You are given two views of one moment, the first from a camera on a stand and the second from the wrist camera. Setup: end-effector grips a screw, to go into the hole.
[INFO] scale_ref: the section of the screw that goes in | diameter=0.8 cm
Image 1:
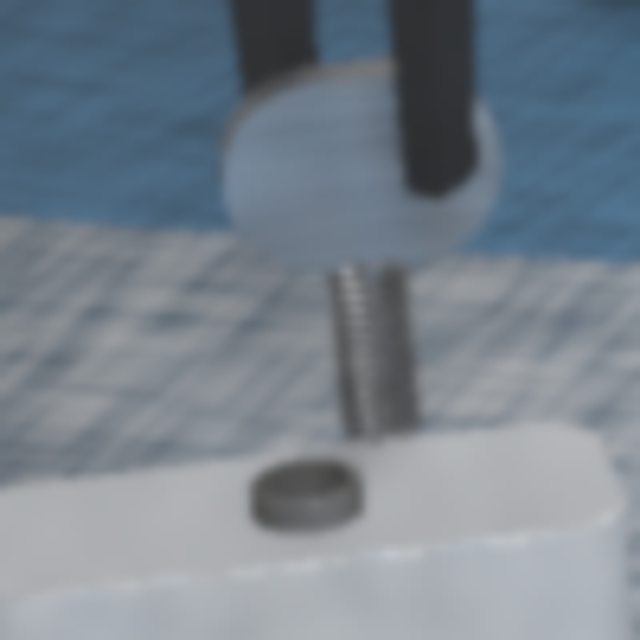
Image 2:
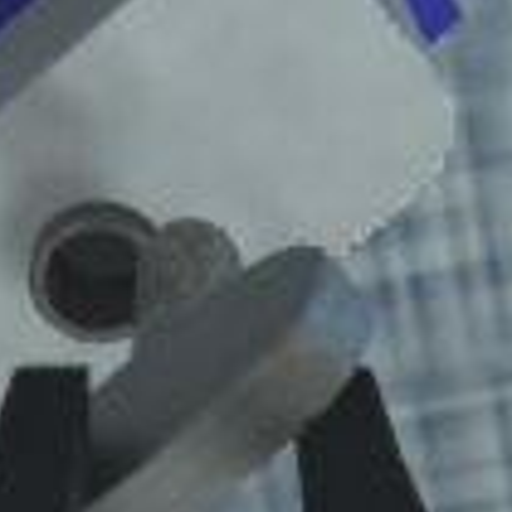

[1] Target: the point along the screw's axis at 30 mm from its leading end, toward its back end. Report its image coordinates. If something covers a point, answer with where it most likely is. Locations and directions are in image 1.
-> [356, 125]
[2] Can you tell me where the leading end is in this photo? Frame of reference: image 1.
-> [381, 428]
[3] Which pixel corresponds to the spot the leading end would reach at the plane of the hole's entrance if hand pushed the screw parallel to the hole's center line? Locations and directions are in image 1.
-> [385, 478]
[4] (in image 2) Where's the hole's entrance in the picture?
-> [98, 281]
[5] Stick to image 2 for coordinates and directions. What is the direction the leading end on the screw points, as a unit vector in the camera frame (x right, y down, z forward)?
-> [0.00, -0.37, 0.93]
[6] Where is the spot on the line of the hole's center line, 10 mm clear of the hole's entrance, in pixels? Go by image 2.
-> [91, 329]
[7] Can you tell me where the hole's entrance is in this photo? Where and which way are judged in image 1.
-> [305, 479]
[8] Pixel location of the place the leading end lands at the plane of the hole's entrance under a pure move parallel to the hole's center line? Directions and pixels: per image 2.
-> [189, 241]
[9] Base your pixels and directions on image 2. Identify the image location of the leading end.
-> [189, 265]
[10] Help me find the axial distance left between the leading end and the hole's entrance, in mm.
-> 5.2 mm
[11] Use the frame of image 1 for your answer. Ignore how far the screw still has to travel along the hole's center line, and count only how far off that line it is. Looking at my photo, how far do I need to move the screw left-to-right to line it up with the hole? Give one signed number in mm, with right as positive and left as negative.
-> -7.7 mm
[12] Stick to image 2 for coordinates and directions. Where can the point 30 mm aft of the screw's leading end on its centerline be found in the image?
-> [188, 435]
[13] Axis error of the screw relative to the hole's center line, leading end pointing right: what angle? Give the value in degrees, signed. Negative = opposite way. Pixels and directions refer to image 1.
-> 0
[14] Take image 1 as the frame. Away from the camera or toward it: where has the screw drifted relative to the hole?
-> Toward it
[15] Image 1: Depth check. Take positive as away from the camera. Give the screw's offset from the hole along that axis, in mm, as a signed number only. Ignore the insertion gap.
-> -1.7
